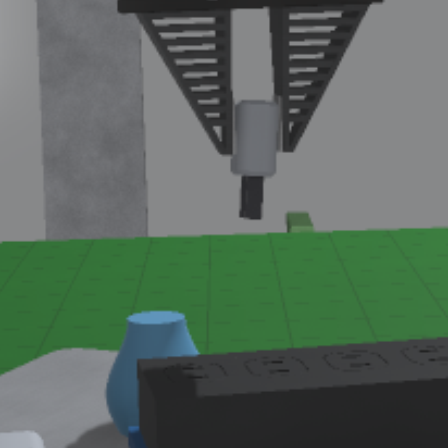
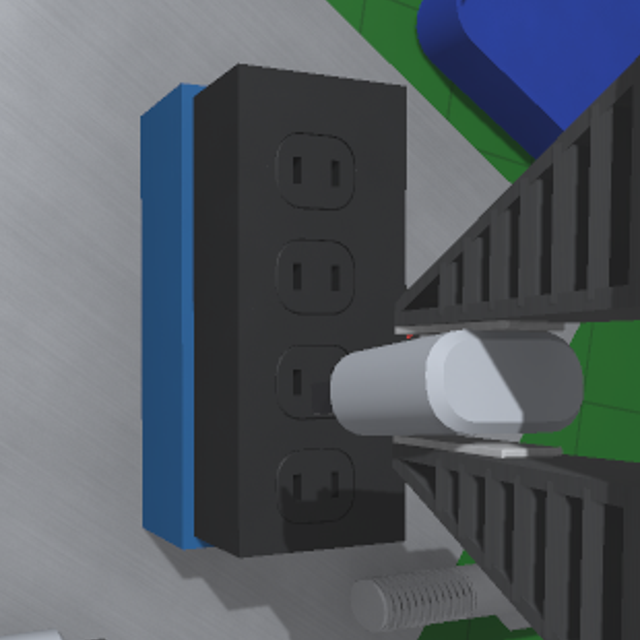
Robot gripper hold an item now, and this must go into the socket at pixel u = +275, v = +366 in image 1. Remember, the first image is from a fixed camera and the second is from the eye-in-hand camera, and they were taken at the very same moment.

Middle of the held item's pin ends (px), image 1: (250, 218)
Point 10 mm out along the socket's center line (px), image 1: (274, 339)
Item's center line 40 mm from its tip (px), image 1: (255, 115)
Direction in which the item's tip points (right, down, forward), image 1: [-0.06, 0.99, -0.11]
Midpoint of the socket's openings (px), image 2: (316, 382)
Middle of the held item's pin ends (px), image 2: (342, 399)
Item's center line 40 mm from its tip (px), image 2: (488, 383)
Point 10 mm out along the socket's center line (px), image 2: (339, 383)
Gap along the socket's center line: 49.8 mm
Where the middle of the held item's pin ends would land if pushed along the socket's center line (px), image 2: (221, 390)
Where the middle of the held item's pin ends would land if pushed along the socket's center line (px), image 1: (255, 347)

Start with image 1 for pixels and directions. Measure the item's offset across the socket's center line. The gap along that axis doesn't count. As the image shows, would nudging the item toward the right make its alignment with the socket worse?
No

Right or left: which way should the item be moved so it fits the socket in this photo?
right

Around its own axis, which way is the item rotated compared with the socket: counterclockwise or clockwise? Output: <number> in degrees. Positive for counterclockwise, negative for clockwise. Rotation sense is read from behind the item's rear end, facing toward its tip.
-1

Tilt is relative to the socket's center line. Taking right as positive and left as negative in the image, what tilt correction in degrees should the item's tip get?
5°

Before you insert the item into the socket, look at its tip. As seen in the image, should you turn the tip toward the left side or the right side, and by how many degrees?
The right side, 5 degrees

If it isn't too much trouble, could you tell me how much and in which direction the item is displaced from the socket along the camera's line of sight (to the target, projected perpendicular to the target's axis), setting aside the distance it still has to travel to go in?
29.7 mm away from the camera

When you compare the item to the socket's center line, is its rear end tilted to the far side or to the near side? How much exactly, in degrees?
Far side, 8 degrees
